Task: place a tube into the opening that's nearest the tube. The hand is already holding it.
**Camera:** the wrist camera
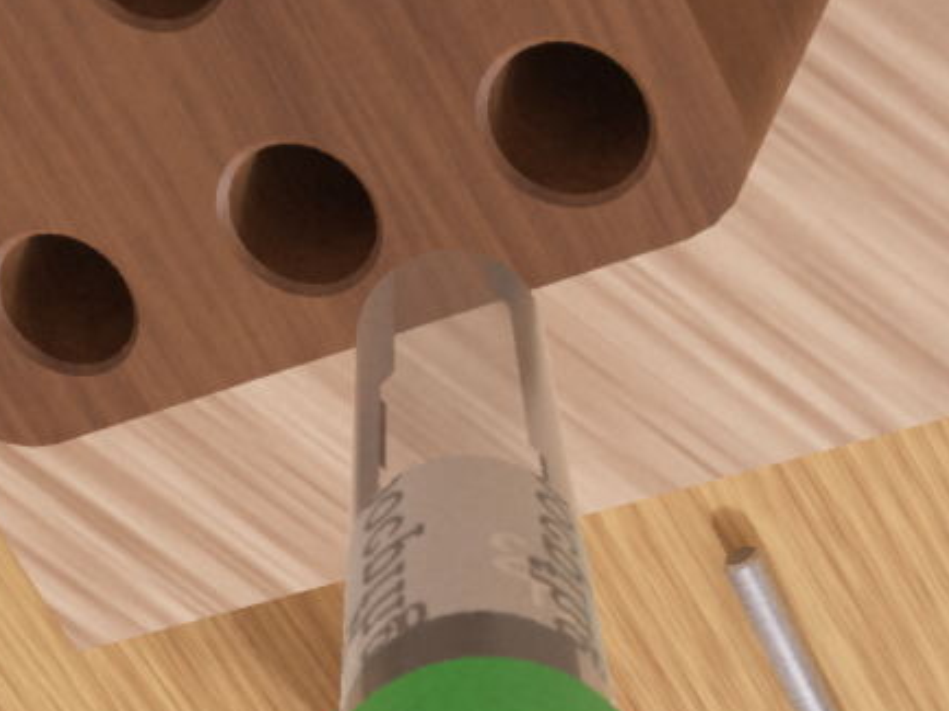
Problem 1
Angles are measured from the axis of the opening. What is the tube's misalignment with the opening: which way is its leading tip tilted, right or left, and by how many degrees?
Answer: Left, 18 degrees
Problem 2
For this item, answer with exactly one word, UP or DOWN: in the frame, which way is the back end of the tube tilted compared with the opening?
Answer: UP
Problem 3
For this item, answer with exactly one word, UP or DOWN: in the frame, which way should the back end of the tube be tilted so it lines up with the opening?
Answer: DOWN
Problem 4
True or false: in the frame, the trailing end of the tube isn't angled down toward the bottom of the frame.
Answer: True
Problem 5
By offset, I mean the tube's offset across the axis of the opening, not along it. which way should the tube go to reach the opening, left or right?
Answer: left
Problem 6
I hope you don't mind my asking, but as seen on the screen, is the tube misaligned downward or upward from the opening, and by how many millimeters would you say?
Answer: Downward, 1 mm
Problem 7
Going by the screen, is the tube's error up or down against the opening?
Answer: The error is down on the screen.
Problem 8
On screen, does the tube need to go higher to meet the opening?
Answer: Yes
